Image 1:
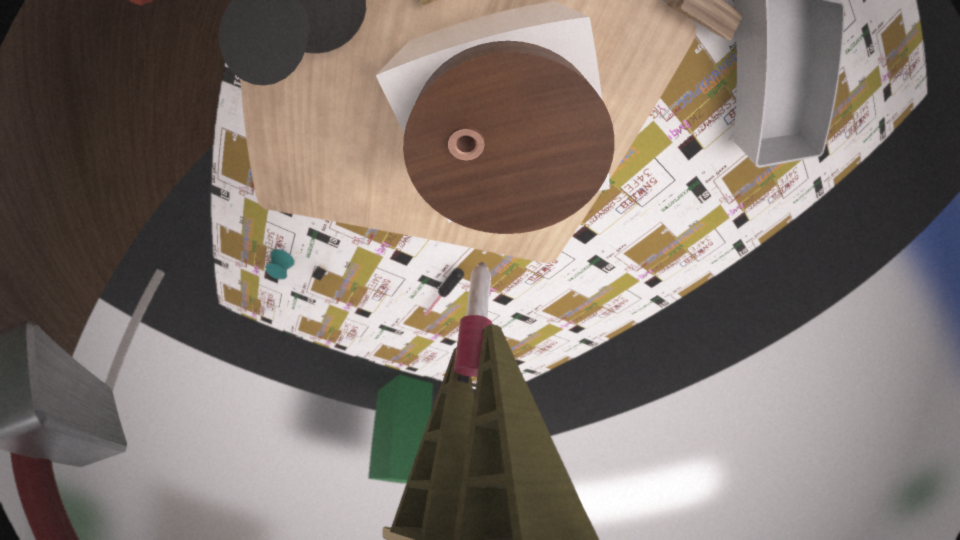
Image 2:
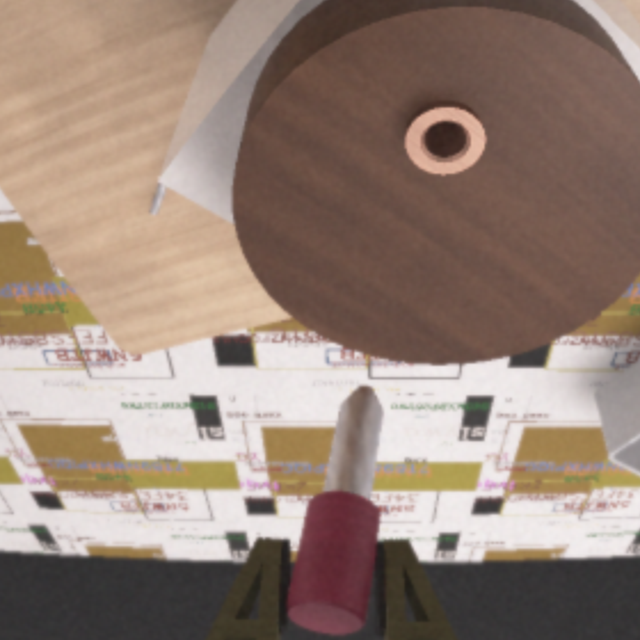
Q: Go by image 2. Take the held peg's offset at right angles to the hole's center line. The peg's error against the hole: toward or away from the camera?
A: Away

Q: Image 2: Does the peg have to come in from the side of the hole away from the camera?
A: Yes

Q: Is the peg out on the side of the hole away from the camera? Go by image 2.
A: Yes

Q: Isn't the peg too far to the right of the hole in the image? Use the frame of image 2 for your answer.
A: No

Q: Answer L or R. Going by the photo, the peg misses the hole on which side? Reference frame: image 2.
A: L

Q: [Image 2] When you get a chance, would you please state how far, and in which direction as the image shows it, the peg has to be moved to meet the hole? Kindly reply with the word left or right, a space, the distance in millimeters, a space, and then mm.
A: right 20.9 mm

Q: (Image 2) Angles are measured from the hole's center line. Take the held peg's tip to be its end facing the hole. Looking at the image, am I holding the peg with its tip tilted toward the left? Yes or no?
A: No

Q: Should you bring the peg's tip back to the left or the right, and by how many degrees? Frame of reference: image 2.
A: The left, 8°
